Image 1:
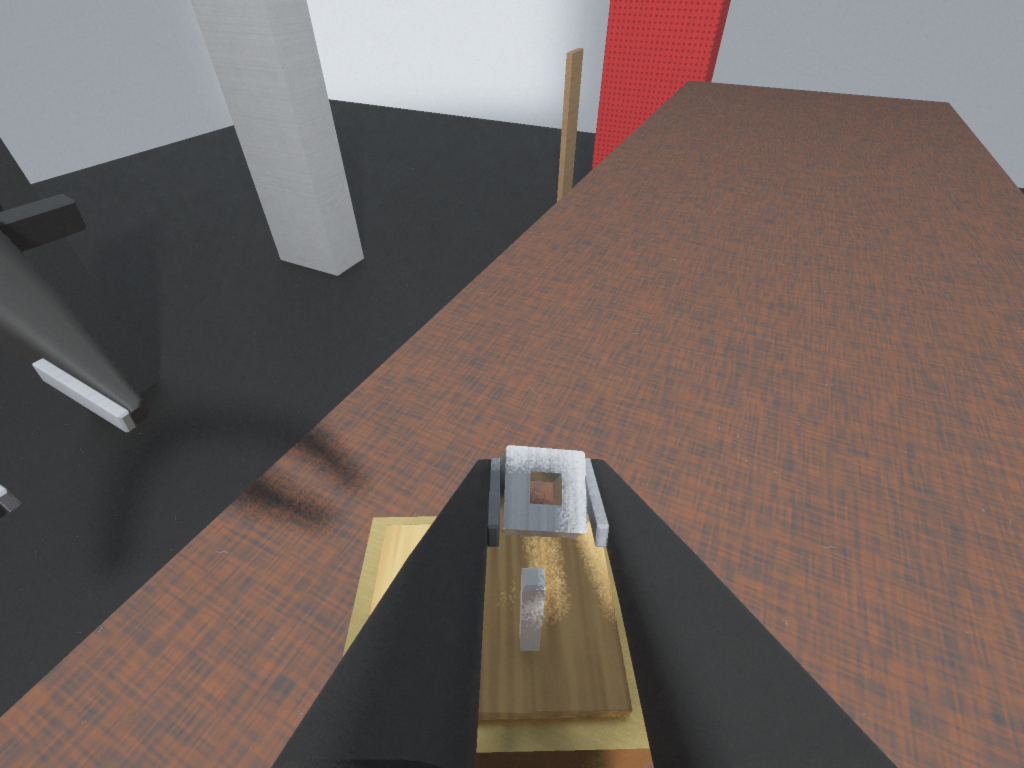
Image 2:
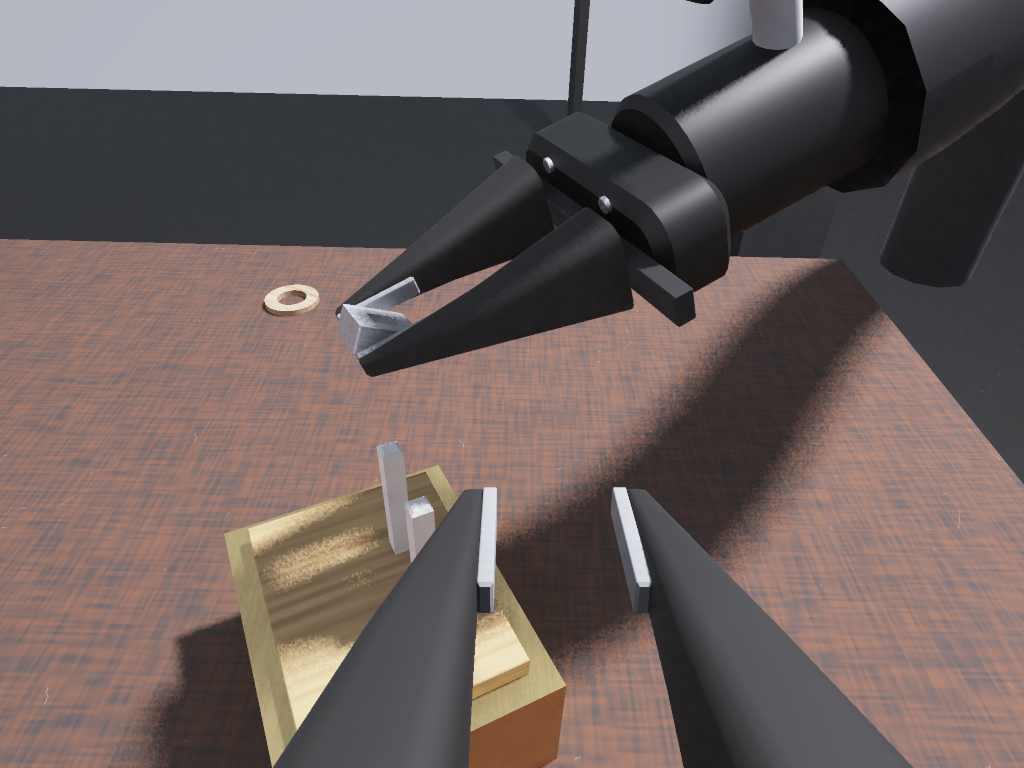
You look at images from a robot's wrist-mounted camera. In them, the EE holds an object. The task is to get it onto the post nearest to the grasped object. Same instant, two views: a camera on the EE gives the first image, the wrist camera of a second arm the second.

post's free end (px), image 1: (533, 577)
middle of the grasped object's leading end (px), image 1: (538, 496)
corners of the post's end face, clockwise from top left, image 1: (525, 569), (540, 569), (542, 584), (525, 585)
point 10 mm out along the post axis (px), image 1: (534, 560)
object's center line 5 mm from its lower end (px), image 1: (542, 491)
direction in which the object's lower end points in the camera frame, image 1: [-0.16, 0.42, 0.89]
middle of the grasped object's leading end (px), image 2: (375, 346)
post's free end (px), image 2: (389, 447)
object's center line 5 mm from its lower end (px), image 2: (379, 331)
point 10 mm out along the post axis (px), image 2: (386, 425)
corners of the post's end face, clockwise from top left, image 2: (380, 445), (394, 441), (398, 449), (384, 454)
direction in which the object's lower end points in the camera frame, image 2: [-0.30, 0.91, 0.31]
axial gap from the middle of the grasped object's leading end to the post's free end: 41 mm
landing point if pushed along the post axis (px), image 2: (388, 448)
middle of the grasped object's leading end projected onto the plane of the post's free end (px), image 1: (533, 575)

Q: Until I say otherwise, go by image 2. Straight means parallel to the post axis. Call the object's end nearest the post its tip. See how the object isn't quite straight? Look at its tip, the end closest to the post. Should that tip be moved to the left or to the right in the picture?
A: Right

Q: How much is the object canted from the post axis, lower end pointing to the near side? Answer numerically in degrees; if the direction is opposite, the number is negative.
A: 15

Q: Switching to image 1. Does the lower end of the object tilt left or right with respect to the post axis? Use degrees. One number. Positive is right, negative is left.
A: -11
